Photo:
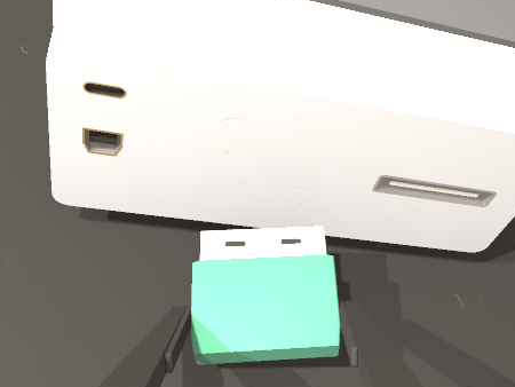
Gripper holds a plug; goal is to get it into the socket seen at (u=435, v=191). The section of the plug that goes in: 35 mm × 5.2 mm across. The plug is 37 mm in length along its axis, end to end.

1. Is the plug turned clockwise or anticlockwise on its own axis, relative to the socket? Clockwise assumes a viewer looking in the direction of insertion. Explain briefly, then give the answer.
Across its leading end, its midline runs from [201, 235] to [323, 230]
Matched to the socket, that would run from [201, 226] to [321, 238]
So it's rolled about 15° anticlockwise
Answer: Anticlockwise
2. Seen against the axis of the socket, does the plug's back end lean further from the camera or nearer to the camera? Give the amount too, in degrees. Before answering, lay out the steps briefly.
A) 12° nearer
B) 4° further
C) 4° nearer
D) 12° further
If it were straight, the plug would be seen about 54° from end-on
It's seen about 58° from end-on
Its back end leans 58 - 54 = 4° further from the camera, so its leading end points nearer to the camera
Answer: B
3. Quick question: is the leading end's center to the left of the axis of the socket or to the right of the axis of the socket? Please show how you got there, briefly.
Leading end at [263, 232], socket at [435, 191]
Gap along the axis ≈ 5.7 mm
Pushed straight in, it lands at [262, 216]
Its miss has a component of 174.8 px to the left
Scale that way ≈ 3.45 px/mm
Offset = 174.8 / 3.45 = 50.7 mm
Answer: Left
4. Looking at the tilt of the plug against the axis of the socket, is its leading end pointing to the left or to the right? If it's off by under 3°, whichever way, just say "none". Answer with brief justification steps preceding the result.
Leading end at [263, 232]
30 mm back along its center line: [266, 328]
If it were straight, that would be at [266, 325]
The difference has a component of 0.8 px to the left
At about 3.78 px/mm, that's 0.8 / 3.78 = 0.2 mm
Its back end leans asin(0.2 / 30) = 0° that way
Answer: none
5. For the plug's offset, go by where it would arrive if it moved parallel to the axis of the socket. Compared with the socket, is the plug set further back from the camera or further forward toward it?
Further back
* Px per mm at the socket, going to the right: 3.5
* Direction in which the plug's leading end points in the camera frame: [-0.09, -0.87, 0.49]
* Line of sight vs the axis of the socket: 53°
